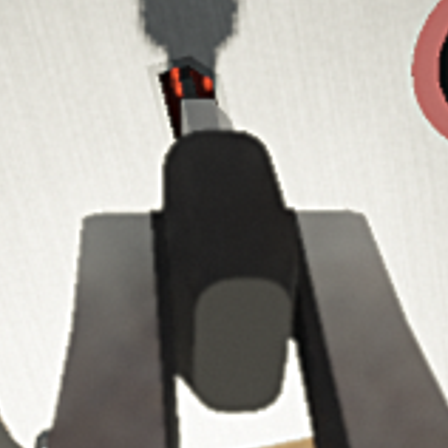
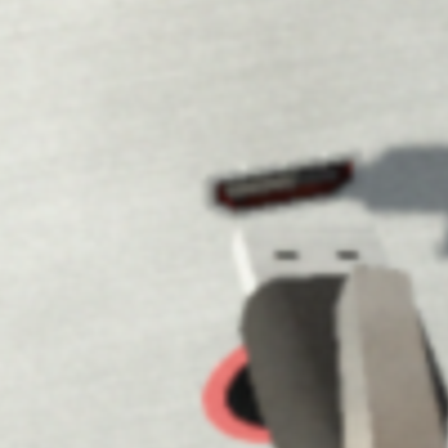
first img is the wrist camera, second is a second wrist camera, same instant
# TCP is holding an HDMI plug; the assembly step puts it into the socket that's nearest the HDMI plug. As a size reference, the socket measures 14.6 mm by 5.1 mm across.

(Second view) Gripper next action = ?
Twist the HDMI plug 14° counterclockwise, as seen from its tail end. Then slide it straight in.
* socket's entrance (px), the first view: (198, 133)
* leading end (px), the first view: (205, 167)
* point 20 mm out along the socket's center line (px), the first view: (217, 230)
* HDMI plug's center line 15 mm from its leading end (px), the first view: (221, 248)
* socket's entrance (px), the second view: (284, 187)
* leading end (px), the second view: (301, 240)
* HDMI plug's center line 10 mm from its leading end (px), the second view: (326, 314)
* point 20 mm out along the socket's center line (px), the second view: (332, 331)
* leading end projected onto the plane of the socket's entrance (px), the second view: (283, 187)
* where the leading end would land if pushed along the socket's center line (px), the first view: (198, 133)
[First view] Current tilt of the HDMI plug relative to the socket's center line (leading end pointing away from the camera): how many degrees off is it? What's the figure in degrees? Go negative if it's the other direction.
0
